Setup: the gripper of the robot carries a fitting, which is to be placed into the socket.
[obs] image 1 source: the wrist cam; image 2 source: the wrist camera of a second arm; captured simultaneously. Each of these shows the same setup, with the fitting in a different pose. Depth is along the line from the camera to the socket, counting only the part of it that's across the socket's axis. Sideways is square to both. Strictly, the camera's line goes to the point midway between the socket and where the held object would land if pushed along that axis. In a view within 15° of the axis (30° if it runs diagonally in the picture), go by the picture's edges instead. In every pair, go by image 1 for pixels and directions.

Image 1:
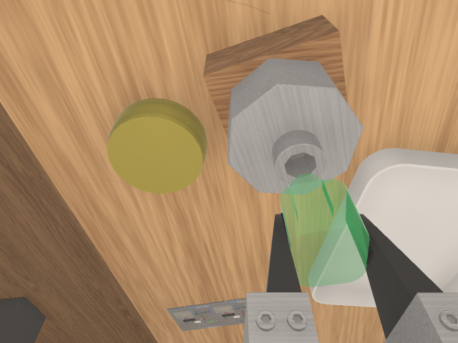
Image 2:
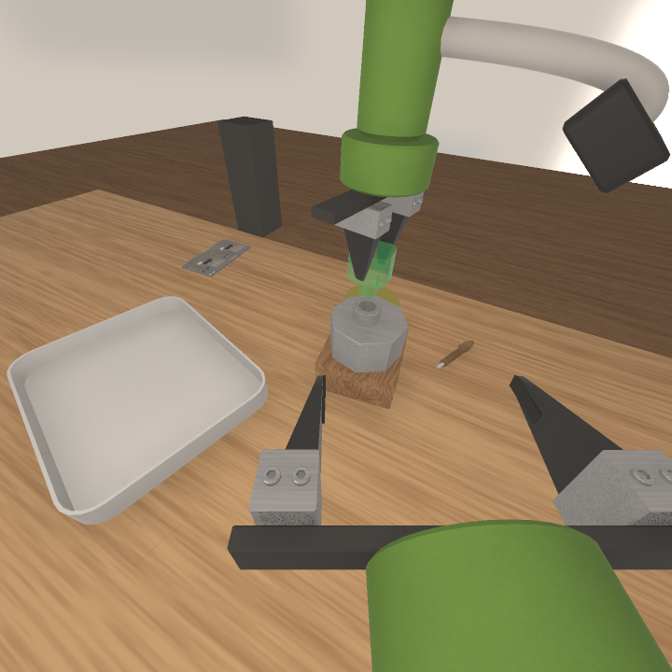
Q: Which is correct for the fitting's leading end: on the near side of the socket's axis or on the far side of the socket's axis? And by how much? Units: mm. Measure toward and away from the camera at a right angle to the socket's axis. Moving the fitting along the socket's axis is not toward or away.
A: 2.0 mm to the far side

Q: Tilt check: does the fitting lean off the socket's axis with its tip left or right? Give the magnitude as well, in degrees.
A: 1 degree left
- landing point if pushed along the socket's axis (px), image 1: (301, 168)

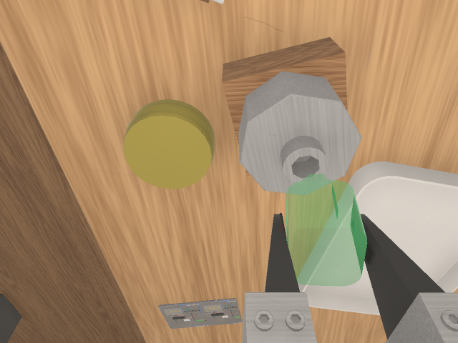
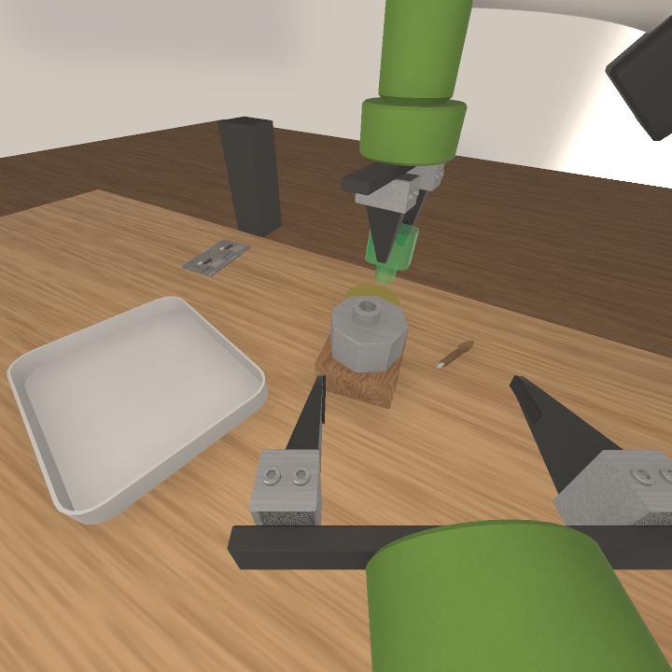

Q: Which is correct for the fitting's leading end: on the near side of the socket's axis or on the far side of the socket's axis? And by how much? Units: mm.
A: 10.2 mm to the near side

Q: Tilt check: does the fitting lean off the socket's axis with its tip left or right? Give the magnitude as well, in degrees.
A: 7 degrees right
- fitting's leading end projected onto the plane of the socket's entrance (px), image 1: (303, 152)

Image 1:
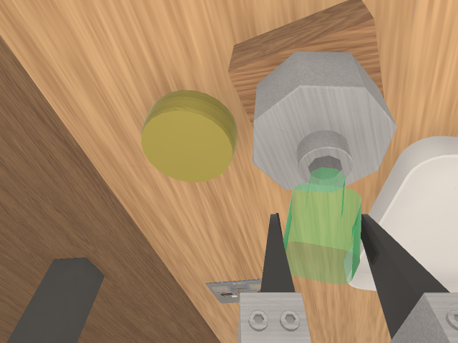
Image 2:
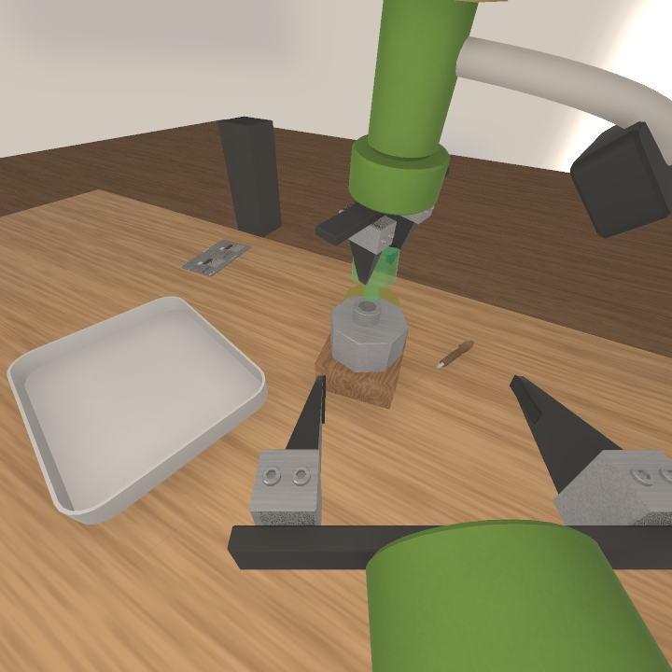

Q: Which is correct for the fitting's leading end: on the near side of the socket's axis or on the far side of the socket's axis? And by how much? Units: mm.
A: 2.7 mm to the near side

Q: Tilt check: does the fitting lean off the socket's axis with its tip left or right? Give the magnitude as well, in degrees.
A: 12 degrees right
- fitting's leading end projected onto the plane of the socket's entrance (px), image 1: (324, 163)

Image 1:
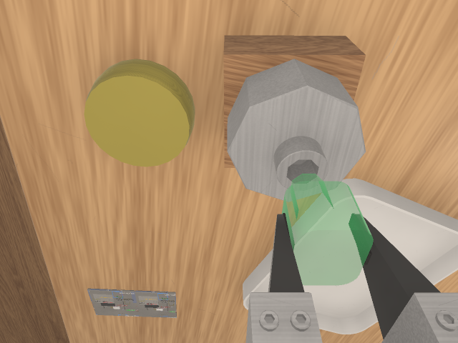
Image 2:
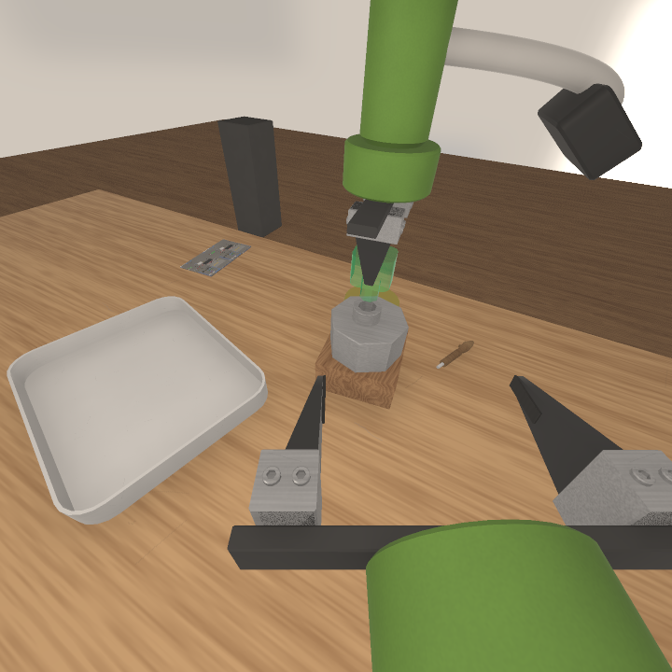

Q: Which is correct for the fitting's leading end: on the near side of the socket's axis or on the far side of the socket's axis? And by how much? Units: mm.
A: 0.0 mm

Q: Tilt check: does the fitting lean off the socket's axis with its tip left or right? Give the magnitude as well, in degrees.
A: 0 degrees
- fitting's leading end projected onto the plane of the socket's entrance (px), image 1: (302, 172)

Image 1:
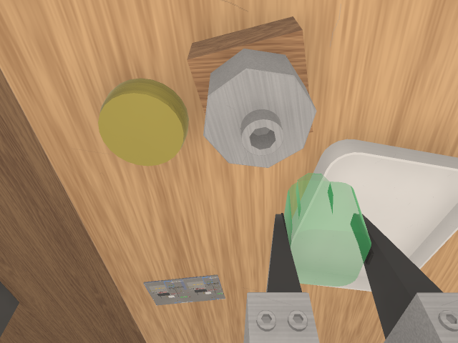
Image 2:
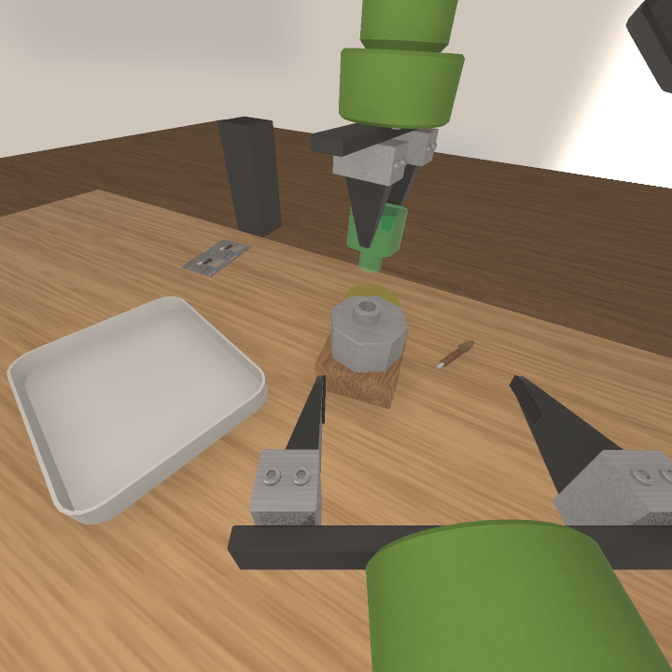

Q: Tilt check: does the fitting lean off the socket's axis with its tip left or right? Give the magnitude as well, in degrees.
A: 5 degrees right
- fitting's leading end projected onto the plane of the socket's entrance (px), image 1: (295, 131)

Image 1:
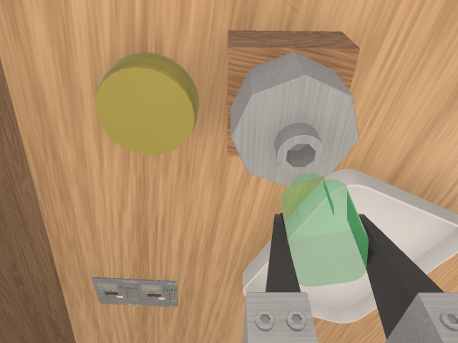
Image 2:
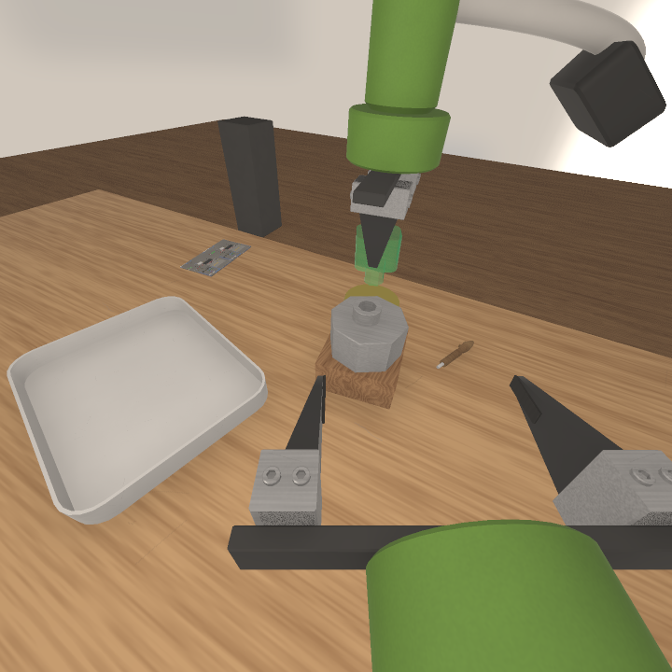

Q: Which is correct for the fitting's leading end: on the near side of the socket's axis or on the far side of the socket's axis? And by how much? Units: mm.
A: 2.2 mm to the near side

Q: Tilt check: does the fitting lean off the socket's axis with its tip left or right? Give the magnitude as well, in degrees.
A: 1 degree right
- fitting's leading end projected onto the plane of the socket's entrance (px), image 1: (297, 153)
